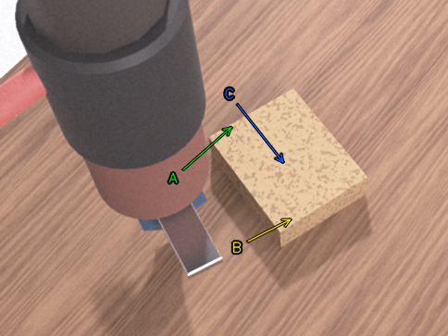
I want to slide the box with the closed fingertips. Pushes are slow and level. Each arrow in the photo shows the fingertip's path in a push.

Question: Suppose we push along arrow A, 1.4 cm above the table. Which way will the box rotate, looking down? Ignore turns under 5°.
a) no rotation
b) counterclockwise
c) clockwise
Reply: c
